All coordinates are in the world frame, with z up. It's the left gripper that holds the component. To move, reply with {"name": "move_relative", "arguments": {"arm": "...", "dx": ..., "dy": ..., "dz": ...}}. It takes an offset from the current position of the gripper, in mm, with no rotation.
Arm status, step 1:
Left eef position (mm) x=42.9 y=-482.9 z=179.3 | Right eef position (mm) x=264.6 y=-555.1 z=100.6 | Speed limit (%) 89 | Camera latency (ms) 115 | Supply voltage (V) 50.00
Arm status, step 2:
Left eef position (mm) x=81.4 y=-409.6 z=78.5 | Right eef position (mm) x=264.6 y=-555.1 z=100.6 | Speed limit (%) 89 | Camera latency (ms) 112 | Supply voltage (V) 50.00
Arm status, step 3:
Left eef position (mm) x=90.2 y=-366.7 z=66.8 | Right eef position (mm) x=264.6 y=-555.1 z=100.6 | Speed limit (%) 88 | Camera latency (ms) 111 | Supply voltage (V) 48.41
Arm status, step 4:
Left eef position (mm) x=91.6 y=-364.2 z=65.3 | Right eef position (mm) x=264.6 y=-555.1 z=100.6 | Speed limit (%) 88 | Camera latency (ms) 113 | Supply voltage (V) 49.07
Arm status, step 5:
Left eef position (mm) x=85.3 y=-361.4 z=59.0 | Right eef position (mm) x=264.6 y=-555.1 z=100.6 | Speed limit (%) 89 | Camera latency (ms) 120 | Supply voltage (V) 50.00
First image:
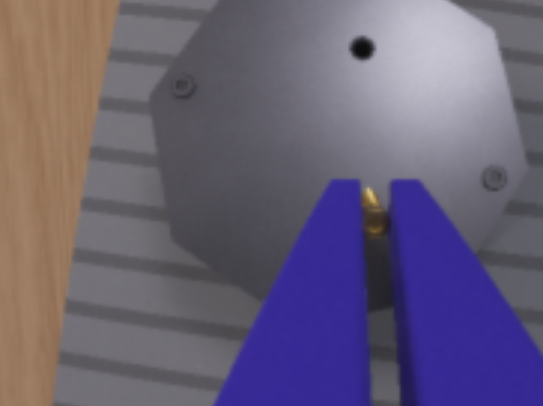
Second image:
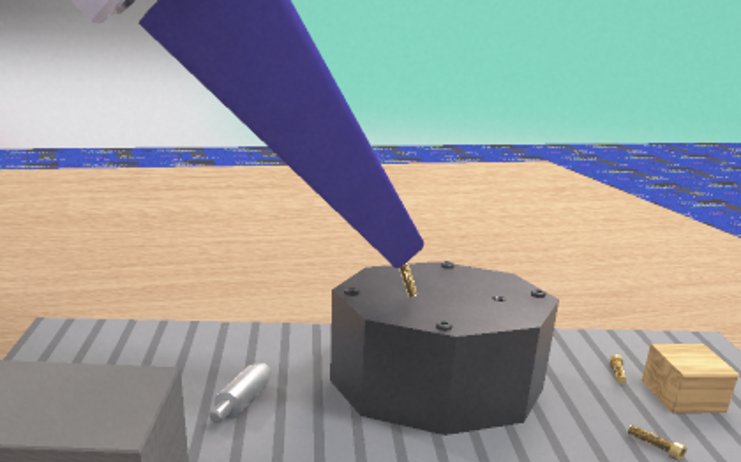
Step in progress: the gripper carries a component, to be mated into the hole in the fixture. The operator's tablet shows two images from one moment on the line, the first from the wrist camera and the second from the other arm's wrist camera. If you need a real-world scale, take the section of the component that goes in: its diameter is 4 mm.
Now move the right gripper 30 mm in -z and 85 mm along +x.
{"name": "move_relative", "arguments": {"arm": "right", "dx": 85.0, "dy": 0.0, "dz": -30.0}}

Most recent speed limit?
89%

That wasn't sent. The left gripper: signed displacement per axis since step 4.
x=-6.3 y=2.8 z=-6.3
